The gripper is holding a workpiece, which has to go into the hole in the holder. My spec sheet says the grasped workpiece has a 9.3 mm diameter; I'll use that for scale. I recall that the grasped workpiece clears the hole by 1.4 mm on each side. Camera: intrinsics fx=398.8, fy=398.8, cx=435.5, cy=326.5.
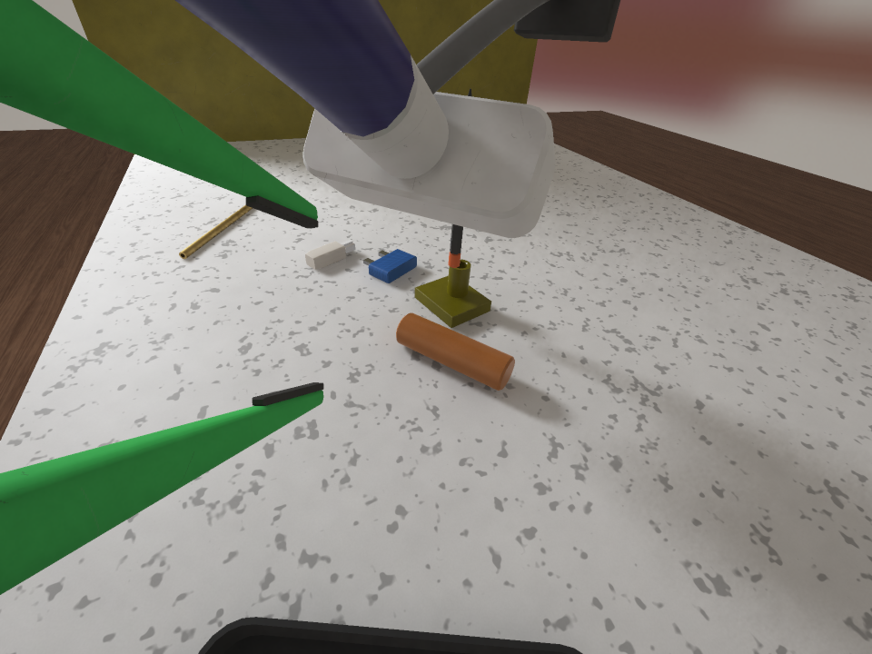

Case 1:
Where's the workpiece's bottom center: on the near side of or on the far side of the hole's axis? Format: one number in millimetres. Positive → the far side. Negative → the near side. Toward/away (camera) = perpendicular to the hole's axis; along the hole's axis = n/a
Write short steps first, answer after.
Bottom at (453, 265), hole at (460, 264)
Gap along the axis ≈ 7.2 mm
Pushed straight in, it lands at (453, 273)
Its miss has a component of 9.6 px to the near side
Scale that way ≈ 0.6 px/mm
Offset = 9.6 / 0.6 = 16.0 mm
Final answer: -16.0

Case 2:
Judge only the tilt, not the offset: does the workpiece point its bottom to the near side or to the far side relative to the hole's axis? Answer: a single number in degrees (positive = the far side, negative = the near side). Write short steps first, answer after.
If it were straight, the workpiece would be seen about 60° from end-on
It's seen about 61° from end-on
Its top leans 61 - 60 = 1° to the far side, so its bottom points to the near side
Final answer: -1
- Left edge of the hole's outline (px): (453, 263)
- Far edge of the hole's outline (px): (460, 260)
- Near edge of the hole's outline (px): (459, 267)
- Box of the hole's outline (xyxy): [453, 260, 467, 268]
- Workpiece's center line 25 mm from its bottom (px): (456, 237)
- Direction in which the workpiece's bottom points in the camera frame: [-0.06, 0.79, 0.61]
